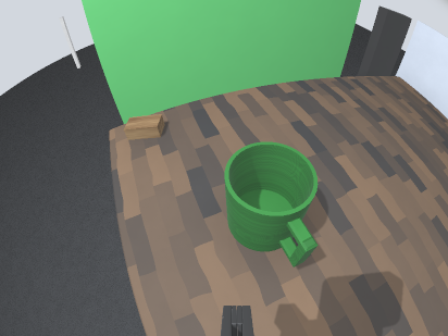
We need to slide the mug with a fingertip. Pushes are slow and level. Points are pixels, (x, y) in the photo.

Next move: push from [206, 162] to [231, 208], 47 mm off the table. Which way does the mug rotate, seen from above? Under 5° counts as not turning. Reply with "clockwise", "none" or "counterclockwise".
counterclockwise
